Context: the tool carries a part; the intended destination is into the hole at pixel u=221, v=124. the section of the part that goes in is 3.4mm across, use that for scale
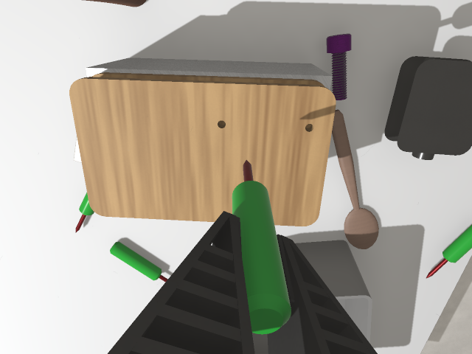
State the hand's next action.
Swing the part's rear end 5° left and 4° closer to the camera, pivoting on its leading end. Shift the part 13.7 mm left and 5.1 mm closer to the camera. Then push it straight in.
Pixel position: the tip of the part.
[246, 160]
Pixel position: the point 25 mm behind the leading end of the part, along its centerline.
[250, 193]
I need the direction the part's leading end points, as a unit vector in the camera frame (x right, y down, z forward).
[-0.02, -0.49, 0.87]
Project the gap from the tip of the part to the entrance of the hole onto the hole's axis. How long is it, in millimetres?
26.7 mm
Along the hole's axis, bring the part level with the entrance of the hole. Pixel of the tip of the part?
[247, 140]
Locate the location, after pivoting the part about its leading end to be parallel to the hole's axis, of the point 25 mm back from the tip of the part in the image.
[244, 187]
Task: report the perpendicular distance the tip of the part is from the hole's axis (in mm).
14.6
